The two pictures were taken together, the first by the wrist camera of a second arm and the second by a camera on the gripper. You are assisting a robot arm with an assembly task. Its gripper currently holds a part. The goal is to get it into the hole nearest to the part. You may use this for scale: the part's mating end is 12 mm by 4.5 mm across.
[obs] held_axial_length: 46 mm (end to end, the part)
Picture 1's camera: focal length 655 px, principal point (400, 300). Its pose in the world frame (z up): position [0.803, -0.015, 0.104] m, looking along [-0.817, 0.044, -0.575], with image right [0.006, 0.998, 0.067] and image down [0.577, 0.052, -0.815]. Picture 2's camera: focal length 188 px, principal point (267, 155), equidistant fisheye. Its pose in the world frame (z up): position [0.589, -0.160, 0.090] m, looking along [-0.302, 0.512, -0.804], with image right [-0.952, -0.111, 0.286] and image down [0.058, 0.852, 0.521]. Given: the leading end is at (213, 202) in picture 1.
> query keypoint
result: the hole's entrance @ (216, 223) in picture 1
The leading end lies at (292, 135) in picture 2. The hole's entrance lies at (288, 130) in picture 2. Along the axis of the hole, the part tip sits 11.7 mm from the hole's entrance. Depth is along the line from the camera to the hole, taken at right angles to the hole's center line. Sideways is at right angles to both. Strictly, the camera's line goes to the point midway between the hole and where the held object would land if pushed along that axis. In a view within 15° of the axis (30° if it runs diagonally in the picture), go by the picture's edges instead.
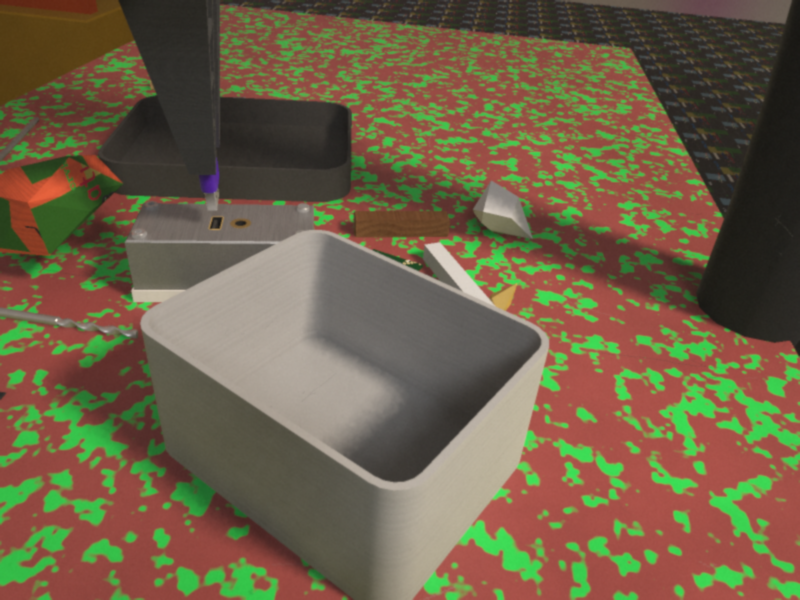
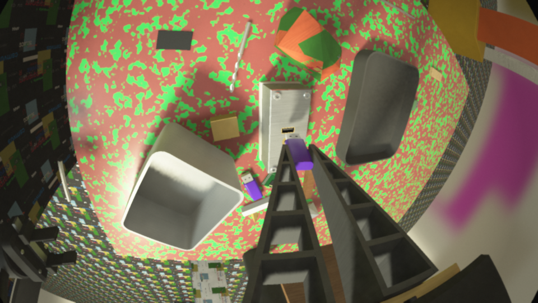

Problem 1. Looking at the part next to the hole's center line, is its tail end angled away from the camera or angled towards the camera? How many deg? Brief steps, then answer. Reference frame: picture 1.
Leading end at (213, 202)
10 mm back along its center line: (210, 186)
If it were straight, that would be at (211, 183)
The difference has a component of 2.2 px towards the camera
At about 0.92 px/mm, that's 2.2 / 0.92 = 2.4 mm
Its tail end leans asin(2.4 / 10) = 14° that way, so its leading end points away from the camera
Answer: towards, 14 degrees
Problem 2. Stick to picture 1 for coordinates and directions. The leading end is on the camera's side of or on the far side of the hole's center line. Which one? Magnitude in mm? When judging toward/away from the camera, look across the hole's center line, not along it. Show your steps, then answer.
Picture 1: leading end at (213, 202), hole at (216, 223)
Picture 2: leading end at (292, 135), hole at (288, 130)
Let g be the gap along the axis, d the offset away from picture 1's camera, and s the offset to the right in picture 1
s ≈ -0.3 mm
In picture 1 it looks 9.9 mm out along the axis: 0.88 g + 0.48 d = 9.9
In picture 2 it looks -0.5 mm across the axis (right is positive): 0.85 d - 0.53 s = -0.5
Solving: g = 11.7 mm, d = -0.8 mm
Answer: camera's side, 0.8 mm
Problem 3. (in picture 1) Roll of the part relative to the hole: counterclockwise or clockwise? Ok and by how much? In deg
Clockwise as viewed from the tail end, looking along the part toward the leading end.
counterclockwise, 1 degree
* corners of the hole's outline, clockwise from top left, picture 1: (212, 216), (223, 217), (219, 229), (209, 229)
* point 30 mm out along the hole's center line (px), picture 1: (210, 166)
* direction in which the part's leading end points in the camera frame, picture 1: [-0.10, 0.65, 0.75]
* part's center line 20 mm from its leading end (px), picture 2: (296, 147)
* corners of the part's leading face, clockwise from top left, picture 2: (285, 133), (299, 133), (298, 137), (285, 138)
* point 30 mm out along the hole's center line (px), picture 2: (301, 145)
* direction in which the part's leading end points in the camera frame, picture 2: [-0.04, -0.54, 0.84]
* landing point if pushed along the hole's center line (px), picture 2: (287, 130)
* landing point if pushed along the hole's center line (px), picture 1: (215, 223)
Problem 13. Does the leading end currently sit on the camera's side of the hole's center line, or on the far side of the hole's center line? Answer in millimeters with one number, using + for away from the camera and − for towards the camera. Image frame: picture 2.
-0.6
